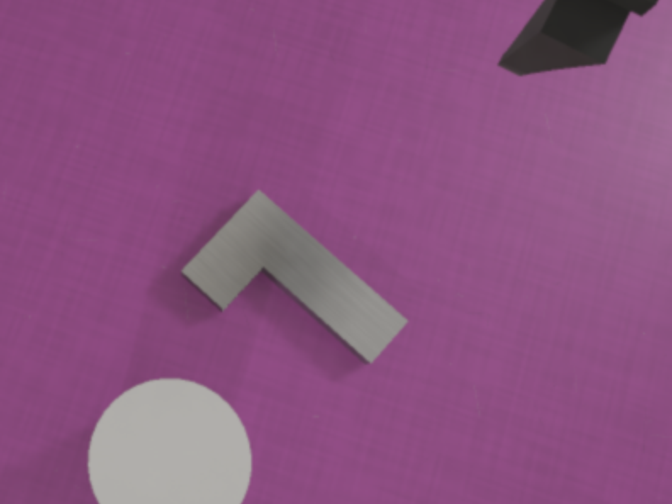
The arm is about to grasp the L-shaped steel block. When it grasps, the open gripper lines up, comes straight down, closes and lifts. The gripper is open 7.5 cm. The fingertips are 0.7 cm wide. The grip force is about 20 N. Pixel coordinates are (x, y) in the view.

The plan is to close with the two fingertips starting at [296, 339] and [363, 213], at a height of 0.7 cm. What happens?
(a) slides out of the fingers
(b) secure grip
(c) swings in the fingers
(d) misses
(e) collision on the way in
b
